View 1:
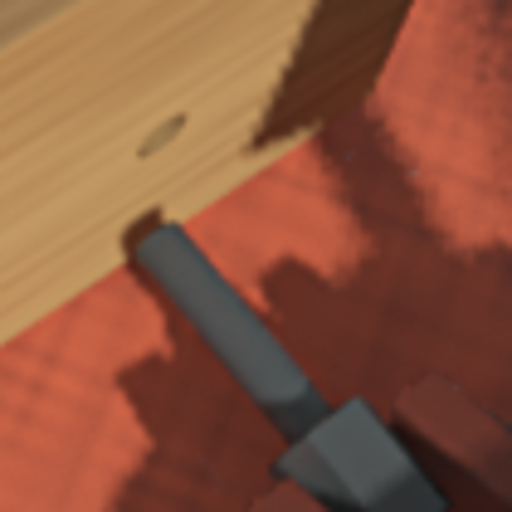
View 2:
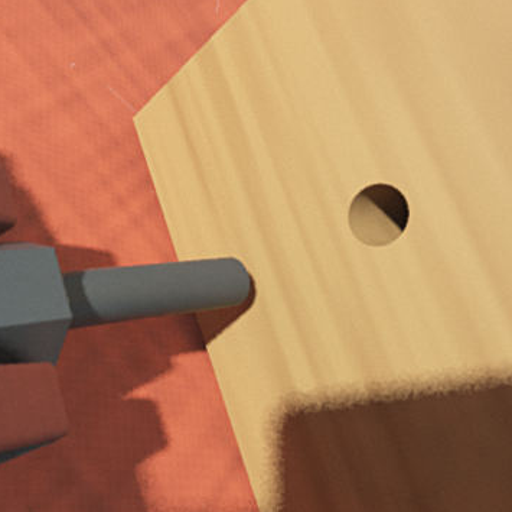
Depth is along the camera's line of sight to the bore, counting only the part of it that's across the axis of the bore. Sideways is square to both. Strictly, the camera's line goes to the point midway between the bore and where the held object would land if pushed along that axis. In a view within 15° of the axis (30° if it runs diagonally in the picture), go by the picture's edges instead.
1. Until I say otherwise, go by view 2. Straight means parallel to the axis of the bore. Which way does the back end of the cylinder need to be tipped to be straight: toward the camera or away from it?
The back end needs to be tipped toward the camera.
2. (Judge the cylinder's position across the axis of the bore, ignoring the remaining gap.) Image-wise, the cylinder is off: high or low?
Low
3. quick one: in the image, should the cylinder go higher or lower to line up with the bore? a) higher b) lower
a
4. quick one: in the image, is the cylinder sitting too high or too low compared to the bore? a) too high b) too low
b
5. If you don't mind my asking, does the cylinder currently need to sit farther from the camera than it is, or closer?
closer
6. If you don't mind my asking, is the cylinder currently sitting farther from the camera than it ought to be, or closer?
farther
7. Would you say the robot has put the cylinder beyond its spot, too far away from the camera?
Yes
